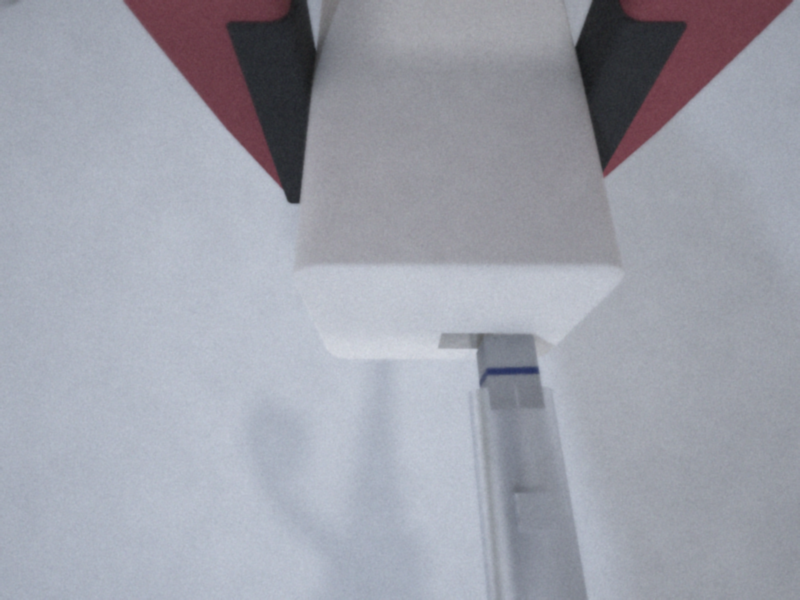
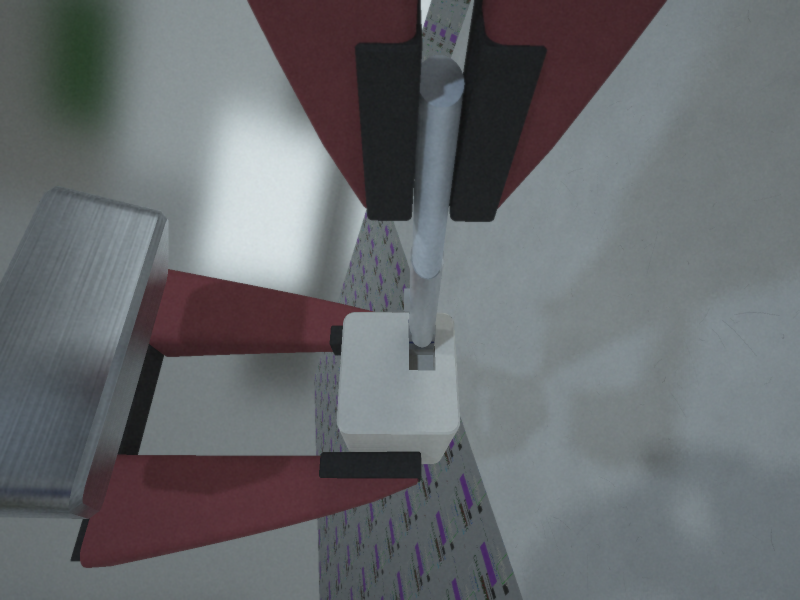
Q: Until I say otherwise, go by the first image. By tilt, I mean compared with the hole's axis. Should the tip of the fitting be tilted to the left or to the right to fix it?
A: The tip should be tilted to the right.

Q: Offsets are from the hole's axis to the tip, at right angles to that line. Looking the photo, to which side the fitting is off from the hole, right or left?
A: Right

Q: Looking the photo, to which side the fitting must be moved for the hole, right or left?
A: Left

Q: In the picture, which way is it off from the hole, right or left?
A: right
